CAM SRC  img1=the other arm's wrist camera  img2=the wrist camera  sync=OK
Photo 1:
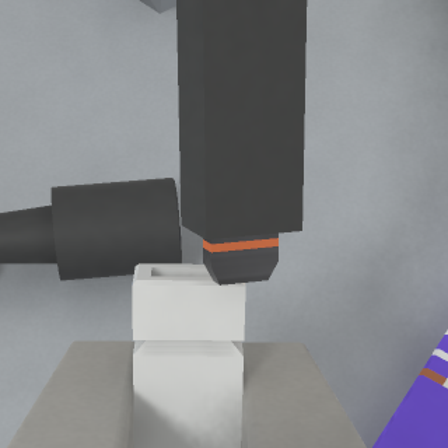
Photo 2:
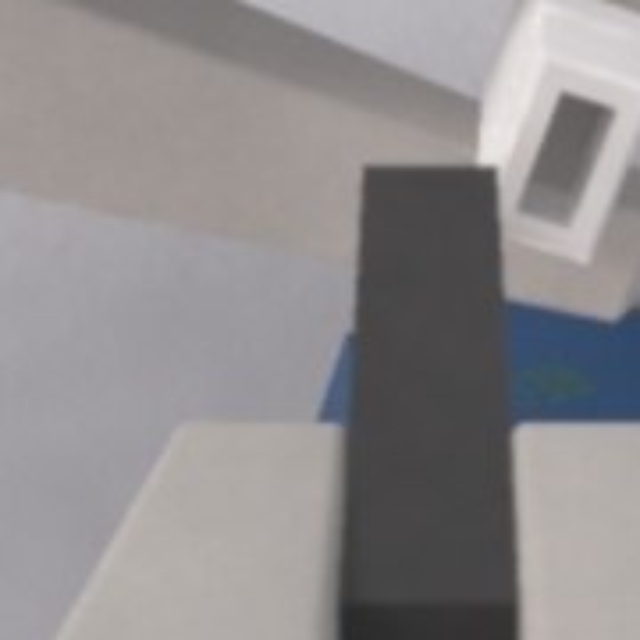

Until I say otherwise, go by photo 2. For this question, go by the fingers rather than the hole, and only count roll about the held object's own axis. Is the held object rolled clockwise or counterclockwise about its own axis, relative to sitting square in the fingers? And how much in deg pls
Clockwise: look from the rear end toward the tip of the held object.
0°
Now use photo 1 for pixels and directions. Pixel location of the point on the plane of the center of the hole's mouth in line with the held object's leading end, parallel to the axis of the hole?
[240, 290]
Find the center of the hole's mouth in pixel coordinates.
[189, 272]
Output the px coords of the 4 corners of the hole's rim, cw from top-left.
[151, 267], [226, 268], [227, 276], [150, 276]
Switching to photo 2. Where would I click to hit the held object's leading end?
[430, 210]
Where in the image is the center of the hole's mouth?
[565, 161]
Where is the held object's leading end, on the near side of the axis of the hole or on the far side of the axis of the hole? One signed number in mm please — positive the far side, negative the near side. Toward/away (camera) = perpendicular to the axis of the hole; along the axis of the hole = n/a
2.8
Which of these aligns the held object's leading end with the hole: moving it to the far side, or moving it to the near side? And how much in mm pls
Near side, 2.8 mm
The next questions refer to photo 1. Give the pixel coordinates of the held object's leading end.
[240, 280]
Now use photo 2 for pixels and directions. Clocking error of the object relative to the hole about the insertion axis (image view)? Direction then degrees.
CCW 19 deg
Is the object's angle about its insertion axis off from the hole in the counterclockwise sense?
Yes.
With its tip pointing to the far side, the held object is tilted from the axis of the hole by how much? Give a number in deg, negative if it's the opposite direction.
1
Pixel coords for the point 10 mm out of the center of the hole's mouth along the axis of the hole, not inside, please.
[566, 238]
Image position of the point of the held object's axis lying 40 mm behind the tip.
[429, 585]
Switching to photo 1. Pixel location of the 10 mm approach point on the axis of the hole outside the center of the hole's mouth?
[189, 169]
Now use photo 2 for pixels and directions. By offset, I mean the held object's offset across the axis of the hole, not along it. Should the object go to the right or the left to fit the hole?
It should go to the right.
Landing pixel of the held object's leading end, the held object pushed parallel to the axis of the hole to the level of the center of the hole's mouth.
[430, 203]
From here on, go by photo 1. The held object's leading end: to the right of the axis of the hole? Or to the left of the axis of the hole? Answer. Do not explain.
Right
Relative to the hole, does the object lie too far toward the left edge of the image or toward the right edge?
It lies too far toward the right edge.
